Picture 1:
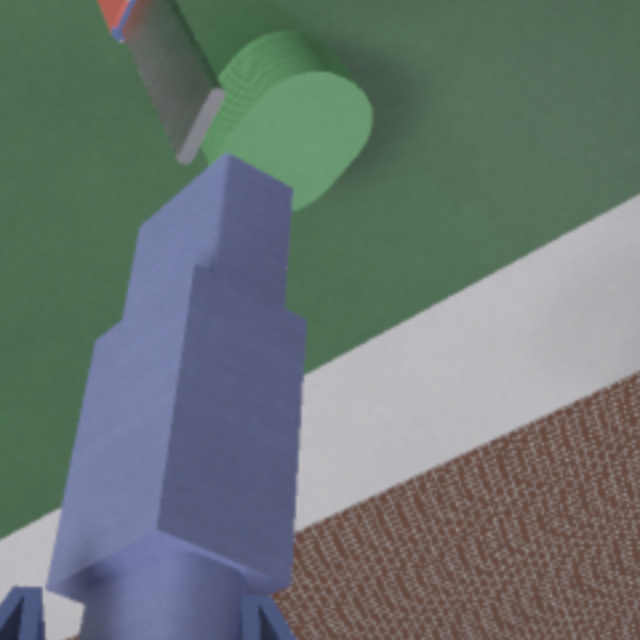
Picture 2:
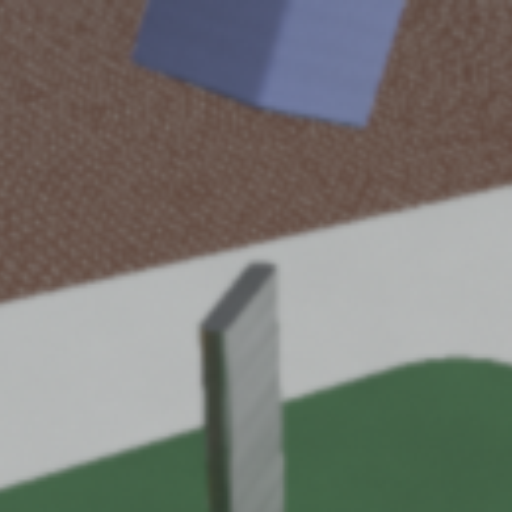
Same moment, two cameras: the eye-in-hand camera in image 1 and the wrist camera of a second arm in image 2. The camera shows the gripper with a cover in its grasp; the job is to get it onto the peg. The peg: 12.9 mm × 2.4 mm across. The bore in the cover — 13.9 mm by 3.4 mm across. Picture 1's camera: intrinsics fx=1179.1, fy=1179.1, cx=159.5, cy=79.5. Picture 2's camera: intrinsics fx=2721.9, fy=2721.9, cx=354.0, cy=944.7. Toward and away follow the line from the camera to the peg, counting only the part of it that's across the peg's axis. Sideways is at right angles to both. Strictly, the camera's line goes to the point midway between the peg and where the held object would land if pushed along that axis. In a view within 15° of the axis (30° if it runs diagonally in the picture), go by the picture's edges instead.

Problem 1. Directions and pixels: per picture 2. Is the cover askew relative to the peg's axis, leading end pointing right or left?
left
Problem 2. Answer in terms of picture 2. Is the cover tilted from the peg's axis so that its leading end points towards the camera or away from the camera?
towards
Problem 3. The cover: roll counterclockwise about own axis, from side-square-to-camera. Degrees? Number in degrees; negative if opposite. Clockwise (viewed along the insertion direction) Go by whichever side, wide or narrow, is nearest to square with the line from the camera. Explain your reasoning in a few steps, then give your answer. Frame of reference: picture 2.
Across its leading end, its midline runs from [187, 73] to [316, 121]
Square to the camera, that would run from [181, 73] to [321, 121]
So it's rolled about 23° clockwise
Answer: -23
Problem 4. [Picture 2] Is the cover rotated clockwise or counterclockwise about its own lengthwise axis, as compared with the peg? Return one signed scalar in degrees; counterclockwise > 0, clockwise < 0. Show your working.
Across its leading end, its midline runs from [187, 73] to [316, 121]
Matched to the peg, that would run from [184, 73] to [319, 121]
So it's rolled about 8° clockwise
Answer: -8
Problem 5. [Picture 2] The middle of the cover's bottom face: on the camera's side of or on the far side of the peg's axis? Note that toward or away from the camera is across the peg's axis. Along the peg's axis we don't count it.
far side
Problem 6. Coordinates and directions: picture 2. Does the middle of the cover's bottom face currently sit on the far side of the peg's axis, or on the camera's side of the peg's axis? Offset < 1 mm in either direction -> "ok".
far side
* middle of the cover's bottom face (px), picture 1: [214, 208]
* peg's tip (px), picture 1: [201, 126]
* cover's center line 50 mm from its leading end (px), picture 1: [163, 585]
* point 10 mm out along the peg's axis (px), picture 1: [220, 167]
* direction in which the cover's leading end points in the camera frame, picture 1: [0.14, -0.70, 0.70]
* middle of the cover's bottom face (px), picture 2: [251, 97]
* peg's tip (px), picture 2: [238, 295]
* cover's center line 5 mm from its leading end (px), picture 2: [272, 29]
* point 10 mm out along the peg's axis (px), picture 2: [233, 167]
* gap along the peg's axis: 13.8 mm
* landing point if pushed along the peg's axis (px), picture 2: [257, 274]
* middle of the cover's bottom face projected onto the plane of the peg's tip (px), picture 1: [187, 150]
